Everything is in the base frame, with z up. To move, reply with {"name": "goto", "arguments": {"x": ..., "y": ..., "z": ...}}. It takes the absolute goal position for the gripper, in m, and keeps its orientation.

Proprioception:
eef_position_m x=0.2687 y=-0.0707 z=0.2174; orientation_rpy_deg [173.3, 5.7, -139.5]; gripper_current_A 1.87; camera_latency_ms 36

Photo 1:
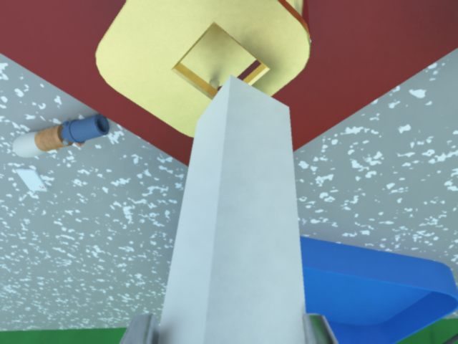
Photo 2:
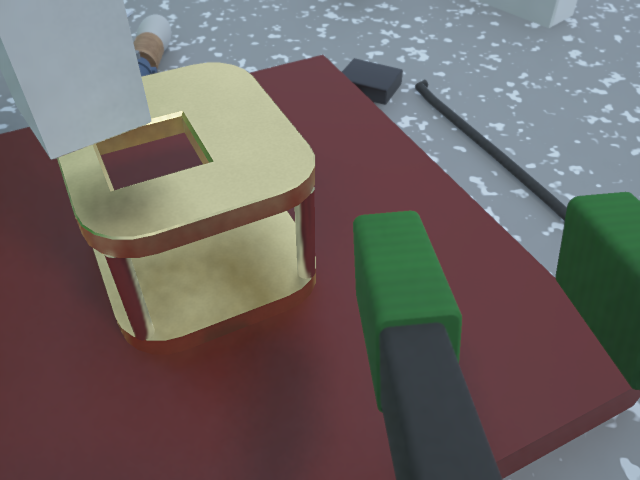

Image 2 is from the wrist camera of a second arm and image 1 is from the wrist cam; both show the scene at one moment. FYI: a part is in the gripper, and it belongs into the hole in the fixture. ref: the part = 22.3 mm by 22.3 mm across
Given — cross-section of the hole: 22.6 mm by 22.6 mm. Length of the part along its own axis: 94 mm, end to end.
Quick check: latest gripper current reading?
1.87 A
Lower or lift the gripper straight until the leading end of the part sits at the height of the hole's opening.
{"name": "goto", "arguments": {"x": 0.2687, "y": -0.0707, "z": 0.2054}}
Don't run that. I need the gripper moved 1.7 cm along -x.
{"name": "goto", "arguments": {"x": 0.2517, "y": -0.0707, "z": 0.2174}}
